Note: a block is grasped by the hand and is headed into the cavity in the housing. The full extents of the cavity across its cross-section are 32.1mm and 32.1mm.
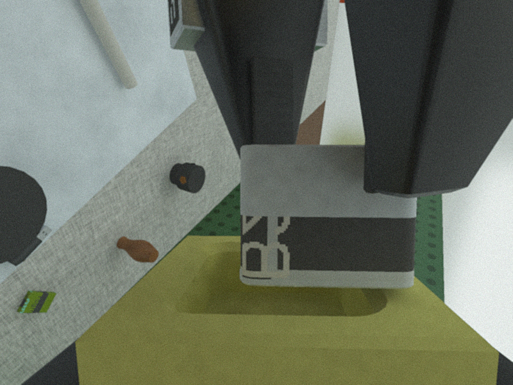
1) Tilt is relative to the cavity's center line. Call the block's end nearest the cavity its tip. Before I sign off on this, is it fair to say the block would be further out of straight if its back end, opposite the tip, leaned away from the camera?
Yes
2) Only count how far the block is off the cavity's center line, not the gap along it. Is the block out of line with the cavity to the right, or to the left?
right
